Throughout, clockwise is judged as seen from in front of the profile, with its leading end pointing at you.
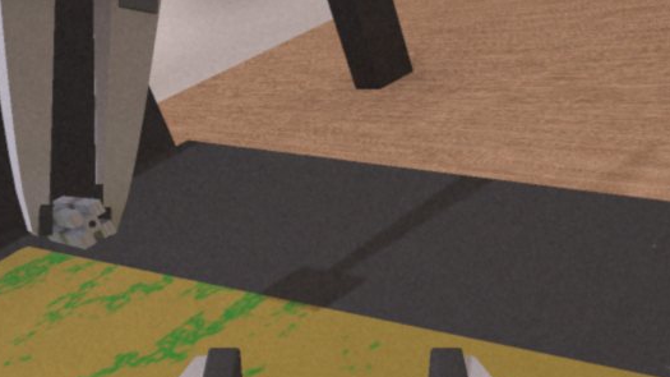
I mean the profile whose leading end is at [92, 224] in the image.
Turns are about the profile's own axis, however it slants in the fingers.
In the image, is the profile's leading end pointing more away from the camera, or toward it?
Toward
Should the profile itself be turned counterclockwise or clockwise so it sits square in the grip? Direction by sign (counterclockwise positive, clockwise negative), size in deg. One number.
-30
